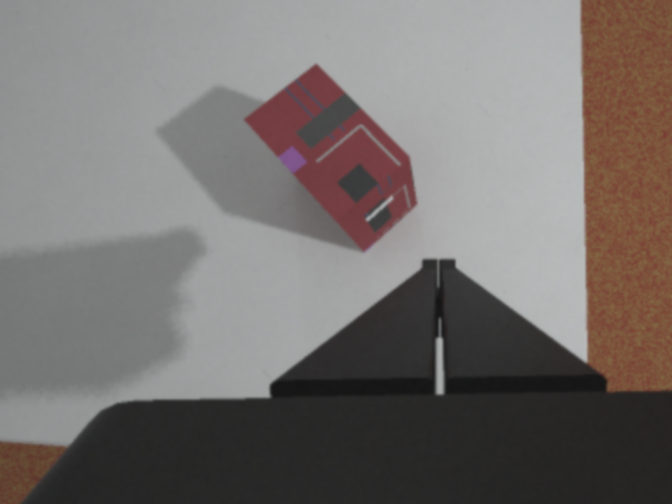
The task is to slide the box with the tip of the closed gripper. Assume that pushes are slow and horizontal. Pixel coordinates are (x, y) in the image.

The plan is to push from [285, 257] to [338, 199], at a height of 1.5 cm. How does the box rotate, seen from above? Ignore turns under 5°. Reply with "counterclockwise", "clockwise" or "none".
none
